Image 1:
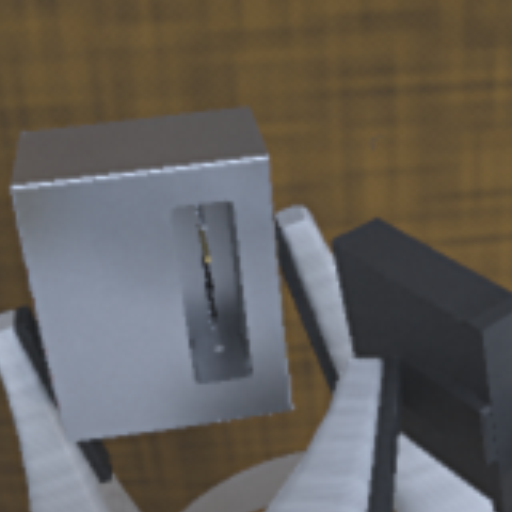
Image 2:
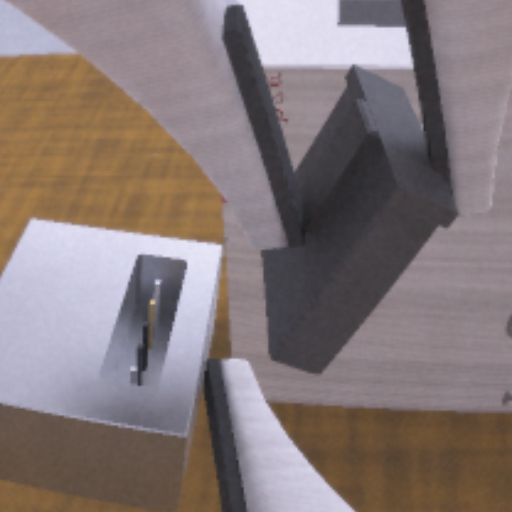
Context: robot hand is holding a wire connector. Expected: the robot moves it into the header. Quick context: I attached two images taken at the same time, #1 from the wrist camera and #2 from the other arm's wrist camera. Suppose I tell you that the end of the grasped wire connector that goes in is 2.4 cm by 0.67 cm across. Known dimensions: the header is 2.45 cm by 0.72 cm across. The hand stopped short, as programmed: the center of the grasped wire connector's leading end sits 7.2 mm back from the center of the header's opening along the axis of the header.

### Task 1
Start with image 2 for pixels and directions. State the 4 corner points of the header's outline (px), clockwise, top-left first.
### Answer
(137, 253), (188, 260), (157, 388), (97, 378)

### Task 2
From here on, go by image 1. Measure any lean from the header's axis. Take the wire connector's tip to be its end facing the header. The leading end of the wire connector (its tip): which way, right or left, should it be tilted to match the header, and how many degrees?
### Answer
Right, 21°

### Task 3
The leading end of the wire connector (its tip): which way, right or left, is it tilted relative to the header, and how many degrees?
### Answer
Left, 21°

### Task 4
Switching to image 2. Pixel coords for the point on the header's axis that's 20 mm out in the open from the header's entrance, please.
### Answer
(153, 184)

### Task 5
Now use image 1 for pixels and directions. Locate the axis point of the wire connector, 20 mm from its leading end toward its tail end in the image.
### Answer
(486, 393)

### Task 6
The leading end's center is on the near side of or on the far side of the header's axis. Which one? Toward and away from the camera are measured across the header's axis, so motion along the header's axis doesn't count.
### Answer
far side

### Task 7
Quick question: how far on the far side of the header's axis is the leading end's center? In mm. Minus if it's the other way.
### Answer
4.7

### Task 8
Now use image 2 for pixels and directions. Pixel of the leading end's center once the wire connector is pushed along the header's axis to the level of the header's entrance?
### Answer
(278, 339)

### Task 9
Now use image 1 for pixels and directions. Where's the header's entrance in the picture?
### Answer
(212, 297)

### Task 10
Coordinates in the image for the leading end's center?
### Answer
(370, 315)

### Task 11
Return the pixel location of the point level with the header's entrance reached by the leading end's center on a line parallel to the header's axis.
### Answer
(355, 284)

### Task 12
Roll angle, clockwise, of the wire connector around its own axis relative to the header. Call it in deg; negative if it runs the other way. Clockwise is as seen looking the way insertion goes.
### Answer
-7

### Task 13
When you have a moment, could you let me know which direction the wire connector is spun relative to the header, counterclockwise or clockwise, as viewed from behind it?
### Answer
Counterclockwise

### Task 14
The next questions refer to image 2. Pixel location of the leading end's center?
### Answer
(287, 296)

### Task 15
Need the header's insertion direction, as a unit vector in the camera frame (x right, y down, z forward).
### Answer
[0.01, 0.86, 0.51]

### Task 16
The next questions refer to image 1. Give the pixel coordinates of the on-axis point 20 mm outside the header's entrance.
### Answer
(236, 397)

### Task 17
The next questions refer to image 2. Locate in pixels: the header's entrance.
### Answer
(147, 314)

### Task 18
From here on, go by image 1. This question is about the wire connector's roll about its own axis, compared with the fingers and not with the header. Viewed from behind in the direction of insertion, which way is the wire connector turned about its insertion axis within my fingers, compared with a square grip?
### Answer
Anticlockwise

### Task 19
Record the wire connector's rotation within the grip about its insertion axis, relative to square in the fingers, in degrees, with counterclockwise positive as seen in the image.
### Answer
+9°

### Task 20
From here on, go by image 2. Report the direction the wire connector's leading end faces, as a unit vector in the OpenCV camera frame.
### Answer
[-0.35, 0.77, 0.53]

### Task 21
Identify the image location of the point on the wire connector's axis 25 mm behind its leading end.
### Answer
(399, 132)

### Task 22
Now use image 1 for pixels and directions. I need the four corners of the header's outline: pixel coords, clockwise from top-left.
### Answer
(169, 207), (233, 199), (253, 376), (195, 385)

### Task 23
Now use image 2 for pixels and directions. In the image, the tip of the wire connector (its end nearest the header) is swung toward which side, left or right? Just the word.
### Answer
left

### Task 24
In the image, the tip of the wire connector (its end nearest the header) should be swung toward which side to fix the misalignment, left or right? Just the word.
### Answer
right
